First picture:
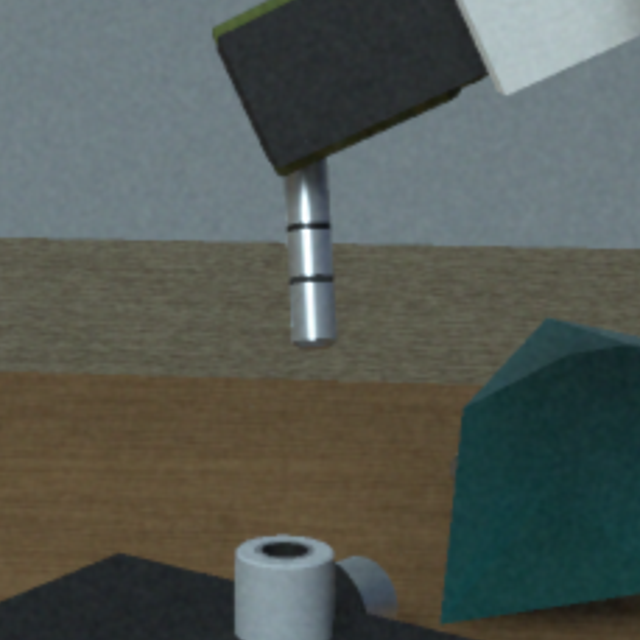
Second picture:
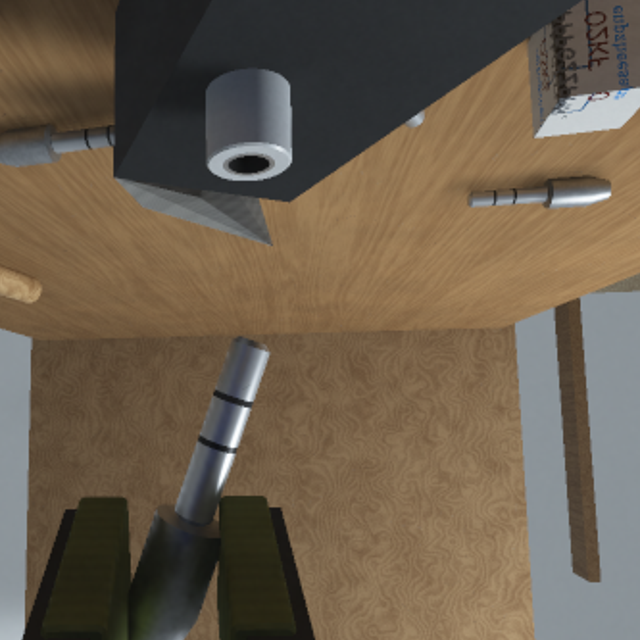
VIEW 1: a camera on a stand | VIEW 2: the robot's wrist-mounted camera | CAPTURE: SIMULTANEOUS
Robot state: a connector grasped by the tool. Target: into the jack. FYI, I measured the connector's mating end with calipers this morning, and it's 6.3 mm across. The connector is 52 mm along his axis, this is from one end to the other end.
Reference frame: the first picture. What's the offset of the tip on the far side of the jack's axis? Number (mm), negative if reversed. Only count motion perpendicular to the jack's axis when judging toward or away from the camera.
-1

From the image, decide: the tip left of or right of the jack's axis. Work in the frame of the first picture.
right

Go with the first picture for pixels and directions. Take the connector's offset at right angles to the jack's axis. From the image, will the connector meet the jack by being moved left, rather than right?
Yes

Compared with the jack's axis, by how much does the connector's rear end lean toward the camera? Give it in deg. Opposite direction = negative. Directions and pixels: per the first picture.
-20

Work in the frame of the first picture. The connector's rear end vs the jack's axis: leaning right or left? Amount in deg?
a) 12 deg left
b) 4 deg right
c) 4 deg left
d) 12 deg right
c

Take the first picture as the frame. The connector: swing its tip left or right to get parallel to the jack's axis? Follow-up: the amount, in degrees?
left, 4 deg
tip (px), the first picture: [315, 348]
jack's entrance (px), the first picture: [284, 550]
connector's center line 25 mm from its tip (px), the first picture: [305, 173]
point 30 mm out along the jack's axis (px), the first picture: [287, 348]
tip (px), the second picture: [252, 340]
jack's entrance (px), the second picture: [248, 164]
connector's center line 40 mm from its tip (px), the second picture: [171, 579]
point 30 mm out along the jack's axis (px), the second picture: [251, 341]
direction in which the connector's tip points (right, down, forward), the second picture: [0.32, -0.95, -0.05]
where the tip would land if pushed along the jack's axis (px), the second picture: [249, 153]
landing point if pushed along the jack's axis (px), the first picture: [312, 552]

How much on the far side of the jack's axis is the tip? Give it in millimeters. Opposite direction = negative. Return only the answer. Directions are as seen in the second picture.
-4

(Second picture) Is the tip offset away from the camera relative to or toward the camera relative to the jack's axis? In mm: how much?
toward, 4 mm
